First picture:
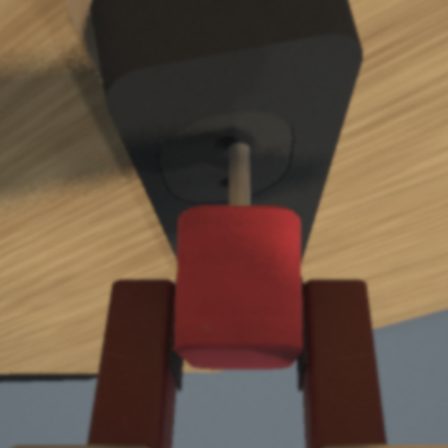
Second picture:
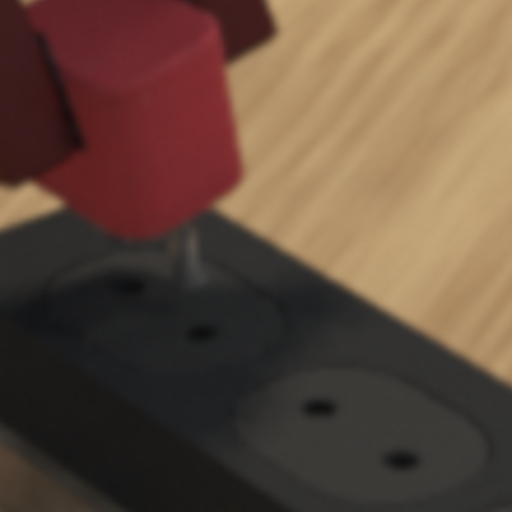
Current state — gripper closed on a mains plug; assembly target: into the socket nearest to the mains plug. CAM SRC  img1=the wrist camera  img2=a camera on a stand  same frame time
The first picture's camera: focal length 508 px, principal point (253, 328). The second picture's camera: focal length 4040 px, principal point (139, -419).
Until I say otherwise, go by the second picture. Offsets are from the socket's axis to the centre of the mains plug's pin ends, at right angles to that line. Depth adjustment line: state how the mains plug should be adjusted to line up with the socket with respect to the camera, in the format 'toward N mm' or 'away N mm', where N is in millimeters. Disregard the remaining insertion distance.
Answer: toward 6.2 mm

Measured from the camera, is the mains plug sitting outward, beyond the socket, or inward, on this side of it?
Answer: Outward

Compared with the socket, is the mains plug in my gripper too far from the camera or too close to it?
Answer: It's too far from the camera.

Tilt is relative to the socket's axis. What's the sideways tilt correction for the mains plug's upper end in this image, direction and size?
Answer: Right, 10°

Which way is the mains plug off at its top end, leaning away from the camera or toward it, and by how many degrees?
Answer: Toward the camera, 7°

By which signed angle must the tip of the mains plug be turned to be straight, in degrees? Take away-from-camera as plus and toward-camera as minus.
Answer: -7°

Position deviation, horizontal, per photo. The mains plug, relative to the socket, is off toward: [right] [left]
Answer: Left
